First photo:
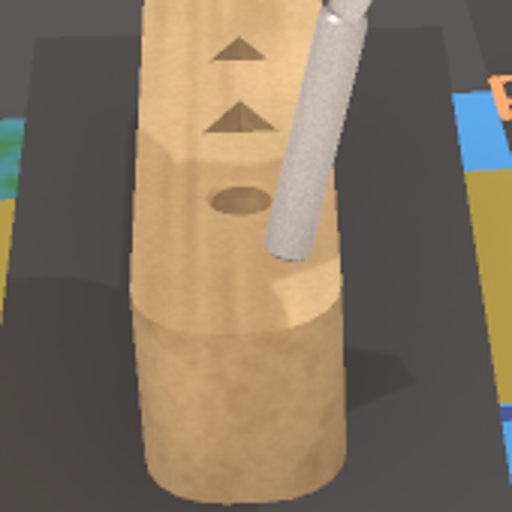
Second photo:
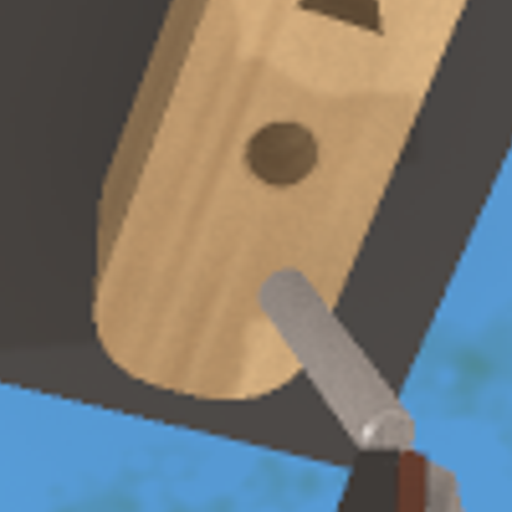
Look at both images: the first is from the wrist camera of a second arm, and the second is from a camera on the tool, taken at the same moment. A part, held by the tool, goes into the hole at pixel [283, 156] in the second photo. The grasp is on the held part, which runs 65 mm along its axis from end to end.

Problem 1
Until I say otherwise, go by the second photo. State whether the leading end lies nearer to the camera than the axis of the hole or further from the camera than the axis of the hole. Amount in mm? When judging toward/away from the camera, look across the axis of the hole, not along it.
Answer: further, 14.8 mm

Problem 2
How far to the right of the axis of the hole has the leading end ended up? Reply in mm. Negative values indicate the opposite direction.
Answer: -1.9

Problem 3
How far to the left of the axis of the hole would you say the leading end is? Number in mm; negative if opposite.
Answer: +1.9

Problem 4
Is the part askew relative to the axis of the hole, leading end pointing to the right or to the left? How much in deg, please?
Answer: left, 16 degrees

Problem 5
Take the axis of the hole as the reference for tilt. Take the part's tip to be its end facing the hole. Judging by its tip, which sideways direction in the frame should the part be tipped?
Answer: Right

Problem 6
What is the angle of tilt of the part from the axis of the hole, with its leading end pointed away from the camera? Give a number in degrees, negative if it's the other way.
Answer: -1
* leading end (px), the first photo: [286, 252]
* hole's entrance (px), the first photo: [241, 197]
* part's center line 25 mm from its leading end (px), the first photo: [336, 48]
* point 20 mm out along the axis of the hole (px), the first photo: [232, 42]
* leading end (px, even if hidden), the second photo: [282, 290]
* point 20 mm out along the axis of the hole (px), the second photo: [296, 253]
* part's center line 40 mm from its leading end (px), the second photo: [438, 506]
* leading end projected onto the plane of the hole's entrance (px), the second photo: [281, 286]
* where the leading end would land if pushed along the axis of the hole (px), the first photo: [286, 258]

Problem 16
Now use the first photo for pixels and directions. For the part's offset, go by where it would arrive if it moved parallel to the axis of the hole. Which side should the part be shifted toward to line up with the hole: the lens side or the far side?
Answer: the far side

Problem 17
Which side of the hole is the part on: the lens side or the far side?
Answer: the lens side
